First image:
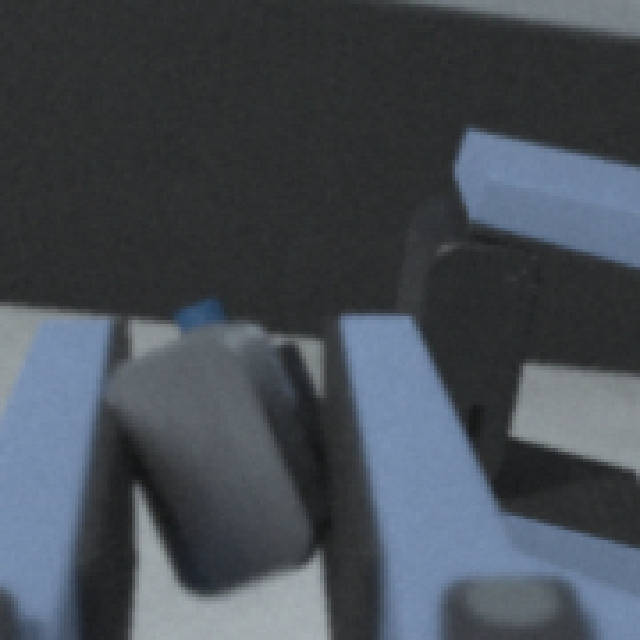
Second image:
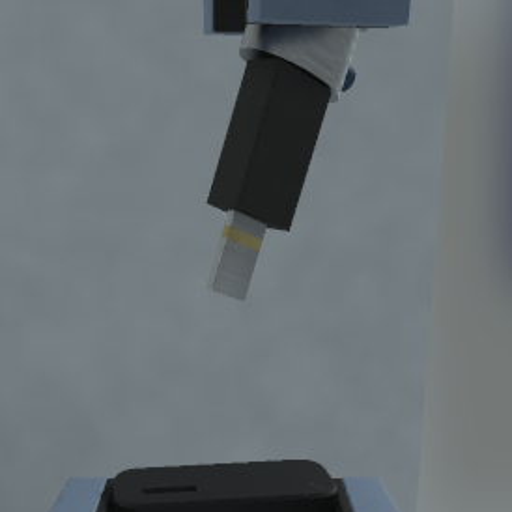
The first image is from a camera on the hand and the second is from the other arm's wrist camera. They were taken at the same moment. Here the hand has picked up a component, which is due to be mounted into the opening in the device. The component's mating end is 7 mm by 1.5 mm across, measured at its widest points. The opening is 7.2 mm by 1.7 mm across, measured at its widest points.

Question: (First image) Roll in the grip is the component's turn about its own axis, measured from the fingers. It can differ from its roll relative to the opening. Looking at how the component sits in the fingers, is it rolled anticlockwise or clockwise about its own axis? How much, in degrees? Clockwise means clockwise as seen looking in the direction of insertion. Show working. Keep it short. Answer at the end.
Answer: Across its tip, its midline runs from [282, 369] to [309, 432]
Square in the fingers, that would run from [295, 366] to [296, 435]
So it's rolled about 22° anticlockwise
=> anticlockwise, 22°
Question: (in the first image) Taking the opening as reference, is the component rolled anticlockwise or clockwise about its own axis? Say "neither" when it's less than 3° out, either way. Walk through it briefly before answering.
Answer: Across its tip, its midline runs from [282, 369] to [309, 432]
Matched to the opening, that would run from [300, 366] to [291, 434]
So it's rolled about 31° anticlockwise
=> anticlockwise
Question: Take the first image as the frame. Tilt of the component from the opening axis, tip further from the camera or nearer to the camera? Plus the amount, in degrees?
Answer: further, 21°
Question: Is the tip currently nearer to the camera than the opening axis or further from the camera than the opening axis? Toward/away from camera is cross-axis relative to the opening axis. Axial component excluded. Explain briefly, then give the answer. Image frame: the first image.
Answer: The first image: tip at [296, 400], opening at [473, 434]
The second image: tip at [225, 295], opening at [169, 489]
Let g be the gap along the axis, d the offset away from the first image's camera, and s the offset to the right in the first image
s ≈ -17.9 mm
In the first image it looks -8.7 mm out along the axis: 0.45 g + 0.89 d + 0.09 s = -8.7
In the second image it looks 29.2 mm out along the axis: 0.91 g - 0.18 d - 0.37 s = 29.2
Solving: g = 21.1 mm, d = -18.6 mm
=> nearer
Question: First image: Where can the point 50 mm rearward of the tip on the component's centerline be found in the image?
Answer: [225, 454]
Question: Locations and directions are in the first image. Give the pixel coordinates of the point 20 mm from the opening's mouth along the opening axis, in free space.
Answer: [501, 516]
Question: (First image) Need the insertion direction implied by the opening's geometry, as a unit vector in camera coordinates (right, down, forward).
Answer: [-0.02, -0.34, 0.94]
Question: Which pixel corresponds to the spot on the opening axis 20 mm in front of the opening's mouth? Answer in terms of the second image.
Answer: [166, 344]
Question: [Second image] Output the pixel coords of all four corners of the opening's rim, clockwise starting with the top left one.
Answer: [142, 488], [195, 485], [196, 490], [143, 494]
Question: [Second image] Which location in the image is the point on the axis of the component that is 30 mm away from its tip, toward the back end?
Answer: [284, 94]
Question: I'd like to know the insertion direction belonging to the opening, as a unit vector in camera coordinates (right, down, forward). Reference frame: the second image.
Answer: [-0.01, 0.92, 0.39]
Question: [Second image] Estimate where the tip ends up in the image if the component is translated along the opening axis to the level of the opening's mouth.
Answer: [224, 426]
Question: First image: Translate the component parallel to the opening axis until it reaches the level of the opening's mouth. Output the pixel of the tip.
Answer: [287, 324]
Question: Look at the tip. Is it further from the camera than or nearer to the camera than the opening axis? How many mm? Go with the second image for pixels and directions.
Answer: further, 24.6 mm
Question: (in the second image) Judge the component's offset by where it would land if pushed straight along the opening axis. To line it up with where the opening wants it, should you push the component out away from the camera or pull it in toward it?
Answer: Pull in
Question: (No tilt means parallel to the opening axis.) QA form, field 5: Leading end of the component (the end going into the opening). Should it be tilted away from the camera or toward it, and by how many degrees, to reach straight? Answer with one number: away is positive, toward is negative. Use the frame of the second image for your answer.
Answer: 13°
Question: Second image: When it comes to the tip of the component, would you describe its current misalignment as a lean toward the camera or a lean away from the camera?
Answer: Toward
